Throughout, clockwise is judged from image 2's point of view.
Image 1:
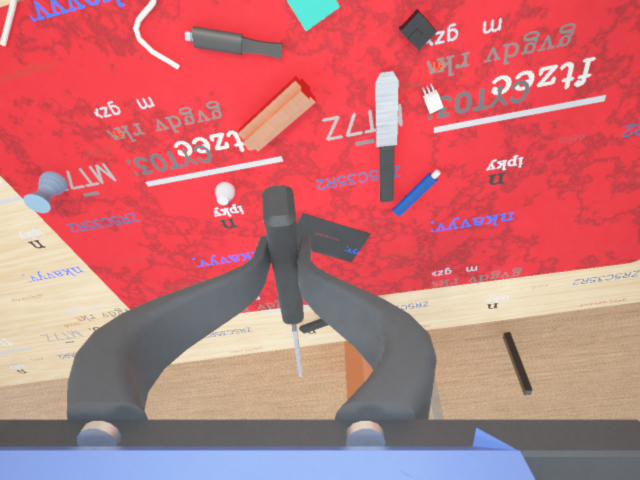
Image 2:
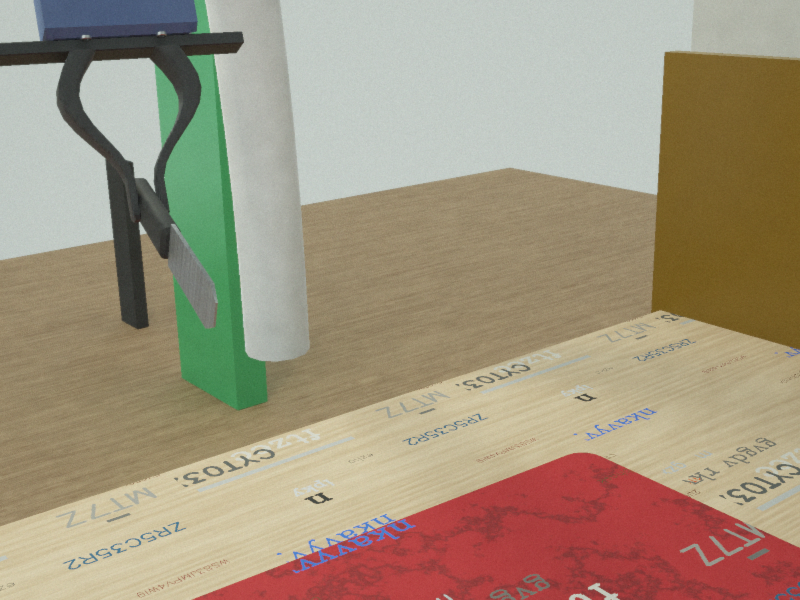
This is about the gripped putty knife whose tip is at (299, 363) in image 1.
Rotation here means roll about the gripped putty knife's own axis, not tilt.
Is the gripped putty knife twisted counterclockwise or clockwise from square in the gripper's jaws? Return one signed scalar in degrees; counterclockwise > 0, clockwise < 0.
-7
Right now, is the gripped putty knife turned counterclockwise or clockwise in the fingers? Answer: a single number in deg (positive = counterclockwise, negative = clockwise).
-7
